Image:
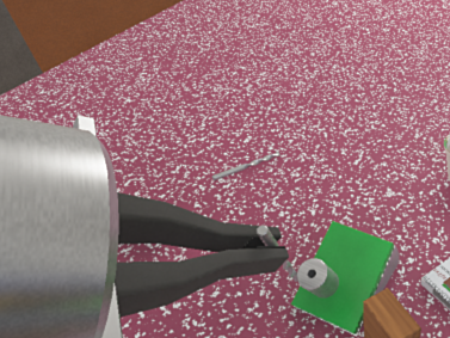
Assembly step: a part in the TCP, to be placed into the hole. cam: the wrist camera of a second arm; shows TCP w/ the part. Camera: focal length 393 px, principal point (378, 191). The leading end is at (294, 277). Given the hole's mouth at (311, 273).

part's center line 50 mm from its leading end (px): (272, 244)
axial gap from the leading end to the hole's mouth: 0.4 cm
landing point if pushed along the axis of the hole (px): (297, 279)
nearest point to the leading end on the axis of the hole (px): (309, 271)

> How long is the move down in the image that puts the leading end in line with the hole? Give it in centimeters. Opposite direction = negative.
-0.3

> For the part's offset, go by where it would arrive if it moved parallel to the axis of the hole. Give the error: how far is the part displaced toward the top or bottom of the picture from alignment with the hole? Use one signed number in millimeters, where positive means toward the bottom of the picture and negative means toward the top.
+3 mm

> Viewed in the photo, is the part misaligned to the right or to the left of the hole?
Left

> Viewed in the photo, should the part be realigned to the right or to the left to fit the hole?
Right

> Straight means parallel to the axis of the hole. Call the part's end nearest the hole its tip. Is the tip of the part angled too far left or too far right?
Too far left

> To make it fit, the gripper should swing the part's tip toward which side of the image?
Right

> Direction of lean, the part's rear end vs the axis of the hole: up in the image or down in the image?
up
